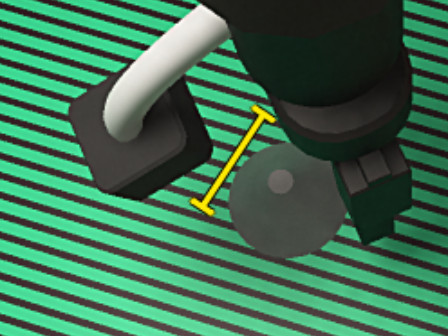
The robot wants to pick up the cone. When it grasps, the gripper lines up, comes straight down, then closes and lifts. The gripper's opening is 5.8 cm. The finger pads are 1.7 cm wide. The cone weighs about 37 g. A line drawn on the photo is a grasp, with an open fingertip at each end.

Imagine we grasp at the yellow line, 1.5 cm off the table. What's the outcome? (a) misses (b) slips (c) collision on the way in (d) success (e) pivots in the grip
a
